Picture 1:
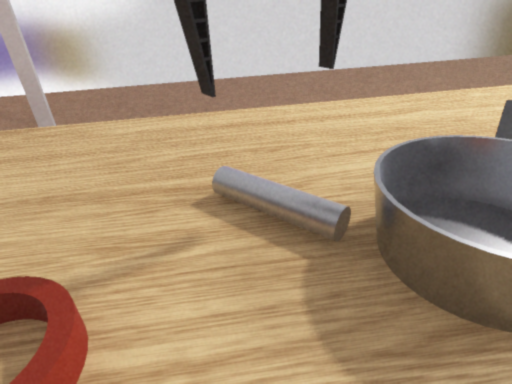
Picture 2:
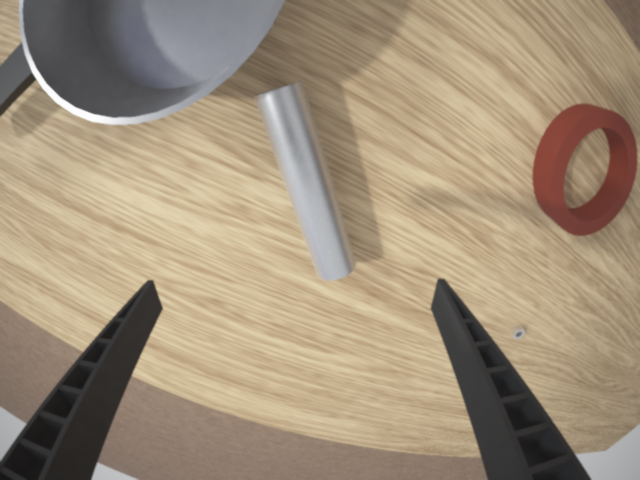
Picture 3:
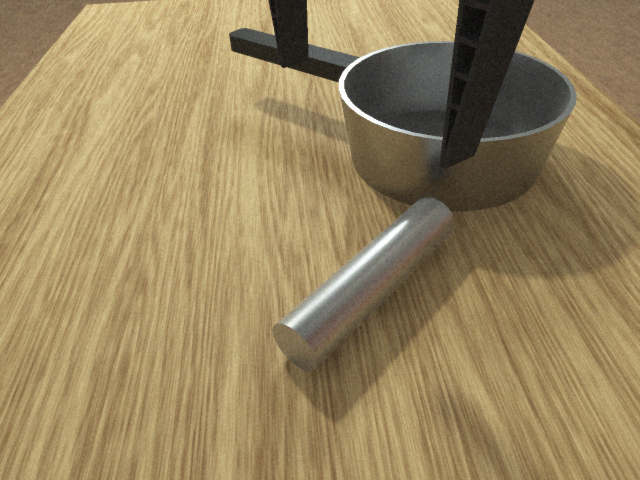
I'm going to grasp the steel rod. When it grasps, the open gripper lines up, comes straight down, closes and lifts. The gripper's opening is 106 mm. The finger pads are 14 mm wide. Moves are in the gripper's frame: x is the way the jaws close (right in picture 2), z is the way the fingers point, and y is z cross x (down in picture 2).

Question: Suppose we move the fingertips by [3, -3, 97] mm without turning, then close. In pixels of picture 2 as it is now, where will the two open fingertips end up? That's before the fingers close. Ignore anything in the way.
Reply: [222, 193] and [392, 190]

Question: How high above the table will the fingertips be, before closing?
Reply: 16 mm

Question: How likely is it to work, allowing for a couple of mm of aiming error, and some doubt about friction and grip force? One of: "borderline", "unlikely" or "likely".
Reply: borderline
